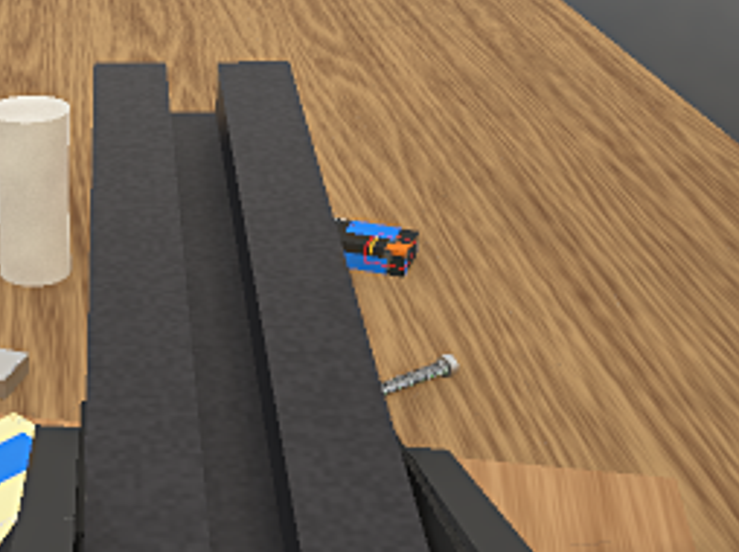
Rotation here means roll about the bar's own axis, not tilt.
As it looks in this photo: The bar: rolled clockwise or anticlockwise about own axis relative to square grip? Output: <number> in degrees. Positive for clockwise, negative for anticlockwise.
-4
